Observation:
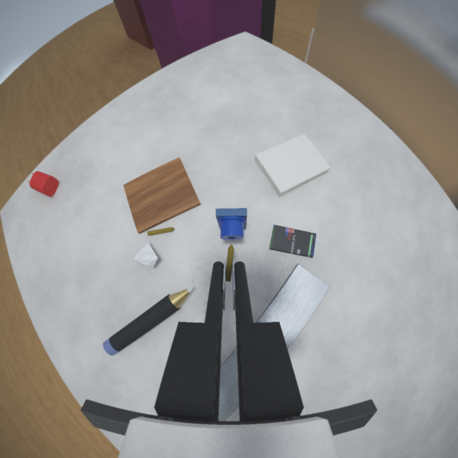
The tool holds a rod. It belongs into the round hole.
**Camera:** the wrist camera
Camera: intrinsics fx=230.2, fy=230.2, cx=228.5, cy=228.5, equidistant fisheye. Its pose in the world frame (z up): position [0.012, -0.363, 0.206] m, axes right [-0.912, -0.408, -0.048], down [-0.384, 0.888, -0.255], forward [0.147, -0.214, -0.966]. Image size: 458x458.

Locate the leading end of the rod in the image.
[231, 244]

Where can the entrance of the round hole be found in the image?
[231, 237]

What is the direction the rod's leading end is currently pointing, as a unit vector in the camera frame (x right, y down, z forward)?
[0.10, -0.99, 0.10]

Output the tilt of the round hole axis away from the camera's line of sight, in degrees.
77

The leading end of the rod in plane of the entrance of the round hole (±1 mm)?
No

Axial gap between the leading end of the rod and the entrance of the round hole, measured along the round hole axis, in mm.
7.0 mm

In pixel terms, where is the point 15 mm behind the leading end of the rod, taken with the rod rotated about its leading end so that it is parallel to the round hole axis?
[231, 264]

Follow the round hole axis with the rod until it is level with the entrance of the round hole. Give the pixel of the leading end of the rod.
[231, 235]

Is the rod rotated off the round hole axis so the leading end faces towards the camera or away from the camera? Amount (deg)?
Can't tell exactly from this view: somewhere between 18 deg towards and 13 deg away. I'd look again from closer, or from another side.

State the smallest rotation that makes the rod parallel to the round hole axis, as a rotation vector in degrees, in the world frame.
[8, 4, 6]

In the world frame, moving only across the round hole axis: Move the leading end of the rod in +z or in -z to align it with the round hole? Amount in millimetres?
Hard to tell from this view: probably between 18.0 mm -z and 3.0 mm -z. A closer look or another angle would help.

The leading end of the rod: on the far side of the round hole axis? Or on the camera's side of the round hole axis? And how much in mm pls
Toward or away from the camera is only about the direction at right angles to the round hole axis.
Unclear from this view: probably between 14.0 mm to the camera's side and 1.0 mm to the far side. A closer look or another angle would help.

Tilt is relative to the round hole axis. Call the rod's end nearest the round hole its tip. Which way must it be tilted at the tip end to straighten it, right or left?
left

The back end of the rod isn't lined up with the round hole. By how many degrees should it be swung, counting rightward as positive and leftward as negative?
+6°

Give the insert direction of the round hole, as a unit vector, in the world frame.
[0.41, -0.91, 0.00]

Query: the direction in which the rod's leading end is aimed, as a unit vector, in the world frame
[0.30, -0.94, 0.15]
